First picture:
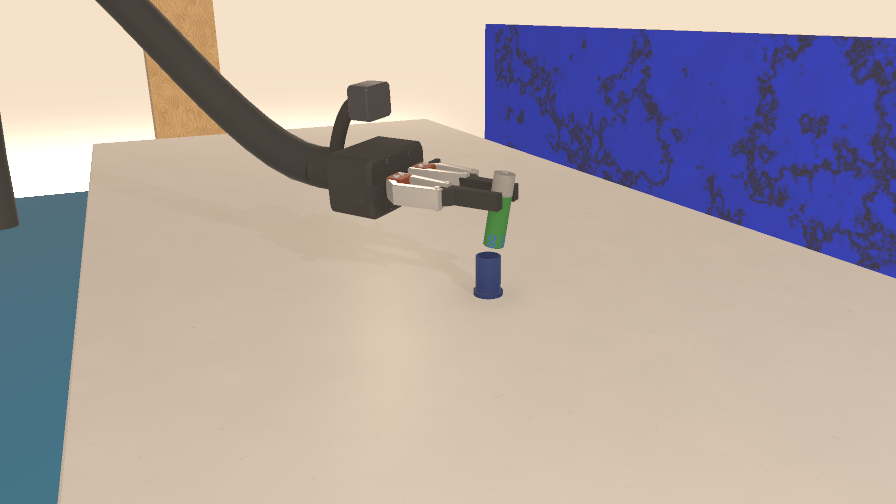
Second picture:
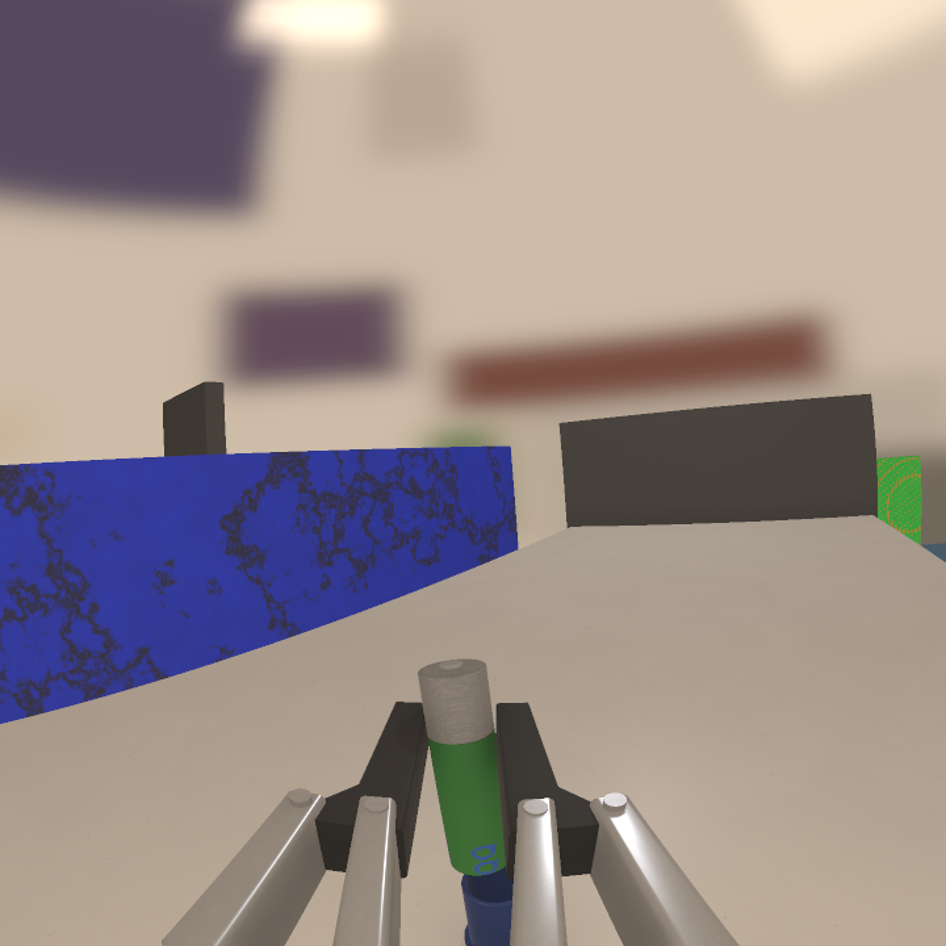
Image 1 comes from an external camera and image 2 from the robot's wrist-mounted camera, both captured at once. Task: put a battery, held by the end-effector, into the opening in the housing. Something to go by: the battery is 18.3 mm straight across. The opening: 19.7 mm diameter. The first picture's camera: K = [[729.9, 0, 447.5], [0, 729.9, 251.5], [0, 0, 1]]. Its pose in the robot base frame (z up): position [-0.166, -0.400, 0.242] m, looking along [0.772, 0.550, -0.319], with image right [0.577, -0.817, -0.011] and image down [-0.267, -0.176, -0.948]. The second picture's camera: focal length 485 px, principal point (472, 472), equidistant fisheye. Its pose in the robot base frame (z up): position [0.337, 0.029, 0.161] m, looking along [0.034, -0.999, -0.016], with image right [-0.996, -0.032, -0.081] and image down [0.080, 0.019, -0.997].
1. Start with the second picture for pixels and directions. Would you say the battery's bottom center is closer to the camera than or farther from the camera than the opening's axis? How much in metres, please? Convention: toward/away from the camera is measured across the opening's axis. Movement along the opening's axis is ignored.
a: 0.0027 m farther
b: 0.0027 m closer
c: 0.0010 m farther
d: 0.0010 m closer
a

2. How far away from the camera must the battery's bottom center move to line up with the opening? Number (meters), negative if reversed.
-0.0027

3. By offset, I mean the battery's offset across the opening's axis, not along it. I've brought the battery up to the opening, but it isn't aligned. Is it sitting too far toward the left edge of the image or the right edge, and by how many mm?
The left edge, 4.3 mm

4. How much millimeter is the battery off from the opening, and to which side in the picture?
4.3 mm to the left

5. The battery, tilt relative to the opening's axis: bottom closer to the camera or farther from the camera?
closer

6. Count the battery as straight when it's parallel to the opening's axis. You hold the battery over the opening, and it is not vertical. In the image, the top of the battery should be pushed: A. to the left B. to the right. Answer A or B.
B

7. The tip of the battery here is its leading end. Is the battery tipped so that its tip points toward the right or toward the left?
Its tip points toward the right.
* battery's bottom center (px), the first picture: (493, 245)
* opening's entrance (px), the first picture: (488, 255)
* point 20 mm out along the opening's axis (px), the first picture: (488, 233)
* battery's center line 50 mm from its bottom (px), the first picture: (502, 190)
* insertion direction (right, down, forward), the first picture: [0.01, 0.95, 0.32]
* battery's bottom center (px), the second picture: (480, 858)
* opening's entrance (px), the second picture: (497, 880)
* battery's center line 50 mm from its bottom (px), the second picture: (459, 718)
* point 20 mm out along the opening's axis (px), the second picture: (493, 838)
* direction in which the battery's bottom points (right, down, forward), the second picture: [0.12, 0.99, -0.12]
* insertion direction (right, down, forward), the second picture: [0.08, 1.00, 0.02]
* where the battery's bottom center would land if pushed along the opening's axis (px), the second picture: (482, 875)
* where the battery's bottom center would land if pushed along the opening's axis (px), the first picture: (493, 254)
